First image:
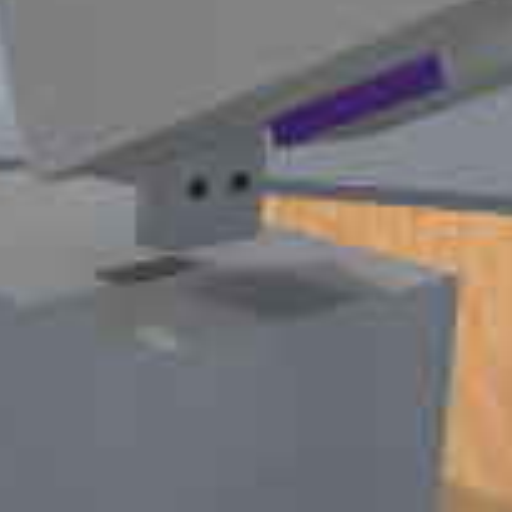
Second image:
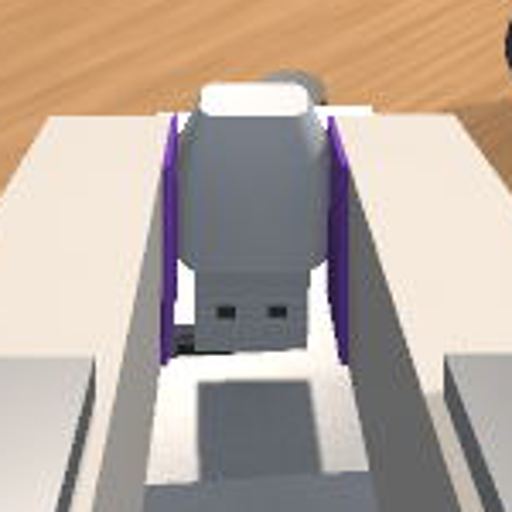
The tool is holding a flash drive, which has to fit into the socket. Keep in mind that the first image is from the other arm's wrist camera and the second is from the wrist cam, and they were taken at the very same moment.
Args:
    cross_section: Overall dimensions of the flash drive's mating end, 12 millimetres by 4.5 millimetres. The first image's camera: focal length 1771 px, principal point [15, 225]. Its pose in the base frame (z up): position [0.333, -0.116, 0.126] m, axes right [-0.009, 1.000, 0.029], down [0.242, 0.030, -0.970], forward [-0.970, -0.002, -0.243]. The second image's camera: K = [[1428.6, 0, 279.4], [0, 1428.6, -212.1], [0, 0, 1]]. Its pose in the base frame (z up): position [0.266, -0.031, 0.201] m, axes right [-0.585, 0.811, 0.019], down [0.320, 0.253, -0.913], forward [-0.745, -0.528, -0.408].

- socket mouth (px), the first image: [151, 268]
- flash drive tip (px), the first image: [198, 240]
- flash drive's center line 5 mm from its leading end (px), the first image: [201, 187]
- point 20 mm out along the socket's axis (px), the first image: [161, 56]
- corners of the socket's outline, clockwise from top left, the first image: [86, 273], [178, 253], [214, 264], [122, 284]
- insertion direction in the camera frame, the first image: [-0.03, 0.97, 0.24]
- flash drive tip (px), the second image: [250, 336]
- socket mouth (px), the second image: [220, 338]
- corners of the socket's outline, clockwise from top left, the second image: [163, 325], [273, 319], [277, 351], [164, 358]
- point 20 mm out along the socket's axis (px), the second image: [220, 192]
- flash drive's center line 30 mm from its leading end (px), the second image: [254, 105]
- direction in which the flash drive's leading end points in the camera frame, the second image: [-0.02, 0.91, 0.41]
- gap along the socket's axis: 2.9 mm
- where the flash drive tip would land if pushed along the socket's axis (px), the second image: [250, 357]
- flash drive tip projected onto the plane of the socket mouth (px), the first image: [196, 270]
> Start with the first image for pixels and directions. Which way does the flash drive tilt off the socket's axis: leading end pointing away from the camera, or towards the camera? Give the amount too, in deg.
0°
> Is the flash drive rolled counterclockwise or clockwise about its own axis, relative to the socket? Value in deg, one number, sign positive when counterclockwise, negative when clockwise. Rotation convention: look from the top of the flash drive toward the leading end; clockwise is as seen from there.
-4
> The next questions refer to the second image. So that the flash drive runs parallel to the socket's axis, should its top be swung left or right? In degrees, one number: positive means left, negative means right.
0
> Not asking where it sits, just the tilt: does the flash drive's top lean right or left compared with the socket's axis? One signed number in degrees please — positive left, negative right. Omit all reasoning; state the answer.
0
